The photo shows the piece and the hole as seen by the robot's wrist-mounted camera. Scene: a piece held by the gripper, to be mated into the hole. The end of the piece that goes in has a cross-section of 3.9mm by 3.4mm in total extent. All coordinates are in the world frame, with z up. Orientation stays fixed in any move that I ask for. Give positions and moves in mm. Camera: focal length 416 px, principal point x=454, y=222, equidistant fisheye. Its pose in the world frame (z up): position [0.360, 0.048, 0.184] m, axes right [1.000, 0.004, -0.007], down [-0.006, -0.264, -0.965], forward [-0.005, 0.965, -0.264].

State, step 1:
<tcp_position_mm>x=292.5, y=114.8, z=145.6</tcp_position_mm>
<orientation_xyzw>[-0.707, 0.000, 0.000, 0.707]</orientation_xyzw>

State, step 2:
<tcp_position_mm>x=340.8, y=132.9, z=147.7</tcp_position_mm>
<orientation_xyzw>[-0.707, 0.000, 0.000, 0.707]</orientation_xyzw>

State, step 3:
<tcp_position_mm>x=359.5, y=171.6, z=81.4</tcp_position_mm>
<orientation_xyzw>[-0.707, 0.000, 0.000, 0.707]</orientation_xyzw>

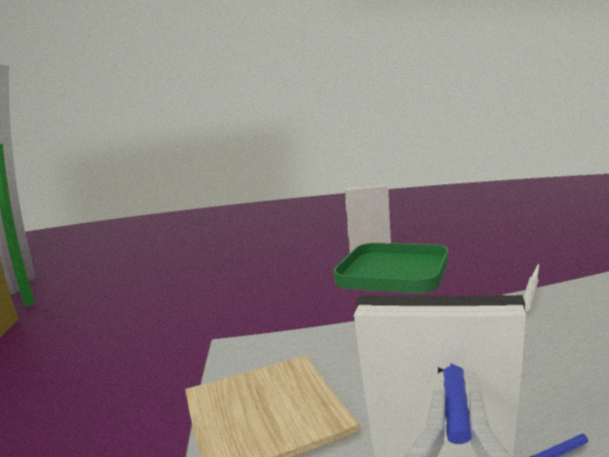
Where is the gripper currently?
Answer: x=359.5, y=171.6, z=81.4
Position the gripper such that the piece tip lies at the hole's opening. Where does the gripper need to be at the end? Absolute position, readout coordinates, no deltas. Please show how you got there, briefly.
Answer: Now at x=359.5, y=171.6, z=81.4
Move by x=-5.4, y=0.3, z=-2.3
x: 359.5 - 5.4 = 354.1
y: 171.6 + 0.3 = 171.9
z: 81.4 - 2.3 = 79.1
=> x=354.1, y=171.9, z=79.1
